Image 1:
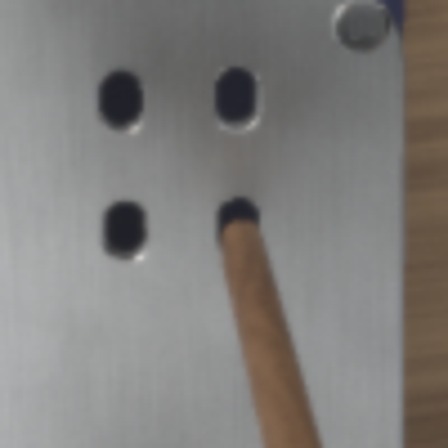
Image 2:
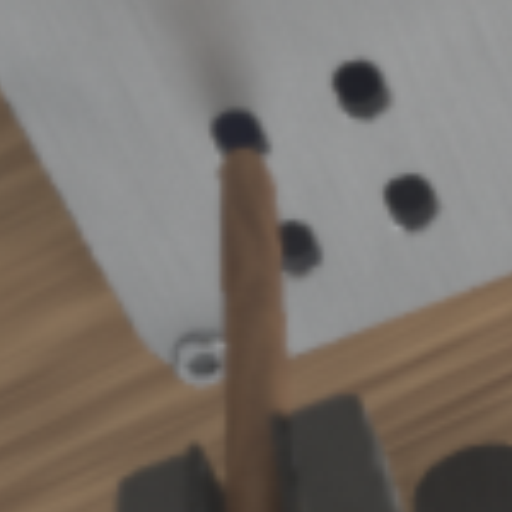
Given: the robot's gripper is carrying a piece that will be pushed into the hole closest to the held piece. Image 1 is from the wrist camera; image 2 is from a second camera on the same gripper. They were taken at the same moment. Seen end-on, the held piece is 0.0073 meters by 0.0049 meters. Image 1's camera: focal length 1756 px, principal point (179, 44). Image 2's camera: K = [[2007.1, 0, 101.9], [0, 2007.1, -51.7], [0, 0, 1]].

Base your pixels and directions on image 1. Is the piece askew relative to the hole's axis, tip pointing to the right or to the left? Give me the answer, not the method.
left
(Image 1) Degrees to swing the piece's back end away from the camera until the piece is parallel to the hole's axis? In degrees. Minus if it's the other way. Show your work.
If it were straight, the piece would be seen about 20° from end-on
It's seen about 28° from end-on
Its back end leans 28 - 20 = 8° further from the camera, so its tip points nearer to the camera
So: -8
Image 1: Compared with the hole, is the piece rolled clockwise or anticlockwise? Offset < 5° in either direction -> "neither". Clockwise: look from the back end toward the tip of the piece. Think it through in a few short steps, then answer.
Across its tip, its midline runs from (220, 249) to (262, 246)
Matched to the hole, that would run from (220, 249) to (262, 246)
So it's rolled about 0°
So: neither
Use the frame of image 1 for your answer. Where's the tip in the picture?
(241, 247)
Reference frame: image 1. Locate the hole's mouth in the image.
(239, 228)
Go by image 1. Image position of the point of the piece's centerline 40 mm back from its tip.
(290, 440)
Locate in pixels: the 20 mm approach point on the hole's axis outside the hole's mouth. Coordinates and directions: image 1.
(247, 289)
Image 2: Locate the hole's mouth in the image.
(238, 140)
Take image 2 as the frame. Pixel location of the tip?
(247, 177)
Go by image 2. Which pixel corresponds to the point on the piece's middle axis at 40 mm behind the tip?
(259, 425)
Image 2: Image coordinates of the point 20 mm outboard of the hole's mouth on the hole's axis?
(266, 259)
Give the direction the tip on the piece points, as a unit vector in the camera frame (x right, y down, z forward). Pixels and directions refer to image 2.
[0.04, -0.41, 0.91]
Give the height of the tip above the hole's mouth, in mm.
6.7 mm
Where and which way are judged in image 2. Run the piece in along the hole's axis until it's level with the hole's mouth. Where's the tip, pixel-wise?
(238, 140)
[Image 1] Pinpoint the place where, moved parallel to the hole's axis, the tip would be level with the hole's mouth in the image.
(239, 228)
